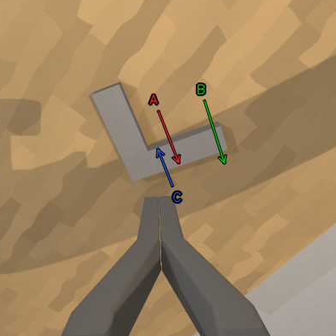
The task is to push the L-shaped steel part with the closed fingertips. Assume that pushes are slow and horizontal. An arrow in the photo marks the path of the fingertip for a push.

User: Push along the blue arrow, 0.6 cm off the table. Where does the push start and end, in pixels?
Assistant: From (172, 186) to (157, 149)

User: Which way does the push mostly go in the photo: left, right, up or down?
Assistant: up

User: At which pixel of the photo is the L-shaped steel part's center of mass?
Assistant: (153, 140)

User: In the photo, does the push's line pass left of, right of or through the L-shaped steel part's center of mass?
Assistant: Through it

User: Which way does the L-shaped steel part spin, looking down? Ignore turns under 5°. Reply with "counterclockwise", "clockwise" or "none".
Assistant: none
